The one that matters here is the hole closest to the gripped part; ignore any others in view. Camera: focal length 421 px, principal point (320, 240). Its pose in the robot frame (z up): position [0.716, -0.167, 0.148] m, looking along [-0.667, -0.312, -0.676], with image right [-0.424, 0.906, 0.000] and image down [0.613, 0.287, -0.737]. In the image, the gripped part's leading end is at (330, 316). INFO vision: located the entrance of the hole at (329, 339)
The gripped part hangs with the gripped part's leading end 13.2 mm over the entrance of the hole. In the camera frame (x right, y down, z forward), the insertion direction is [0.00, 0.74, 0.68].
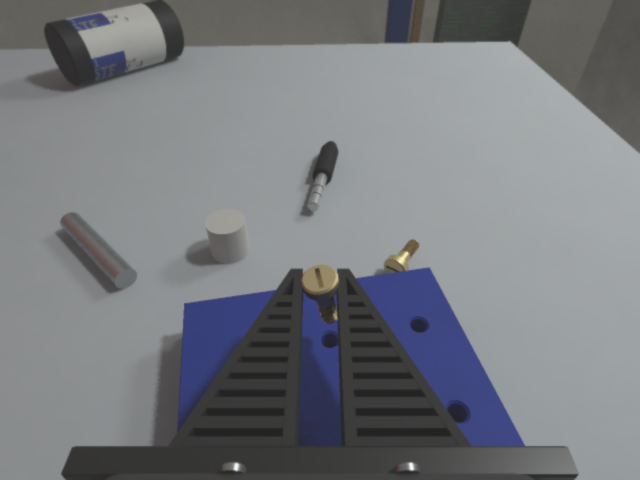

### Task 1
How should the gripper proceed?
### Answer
Tilt the gripped part's back end 10° right and 5° to the far side, pivoting on its bottom. Then slide it straight in.
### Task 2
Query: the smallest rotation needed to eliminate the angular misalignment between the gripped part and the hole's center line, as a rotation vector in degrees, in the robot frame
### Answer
[-7, -8, 0]
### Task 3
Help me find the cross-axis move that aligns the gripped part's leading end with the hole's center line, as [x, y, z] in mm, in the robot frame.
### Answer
[0.0, 0.0, 0.0]
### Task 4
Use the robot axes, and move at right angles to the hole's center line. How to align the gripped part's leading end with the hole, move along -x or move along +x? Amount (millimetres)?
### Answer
0.0 mm
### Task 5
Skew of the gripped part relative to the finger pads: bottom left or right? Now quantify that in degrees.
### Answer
10° right
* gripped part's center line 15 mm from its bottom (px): (322, 290)
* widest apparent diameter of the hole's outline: 17 px
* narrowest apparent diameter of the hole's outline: 15 px
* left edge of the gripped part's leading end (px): (321, 317)
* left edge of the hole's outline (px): (320, 338)
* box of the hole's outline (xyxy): [320, 332, 338, 346]
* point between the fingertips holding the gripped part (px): (320, 278)
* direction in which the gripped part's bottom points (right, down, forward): [0.17, 0.67, 0.72]
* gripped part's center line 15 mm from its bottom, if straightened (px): (330, 287)
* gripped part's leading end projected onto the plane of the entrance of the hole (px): (329, 339)
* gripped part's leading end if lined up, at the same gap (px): (330, 316)
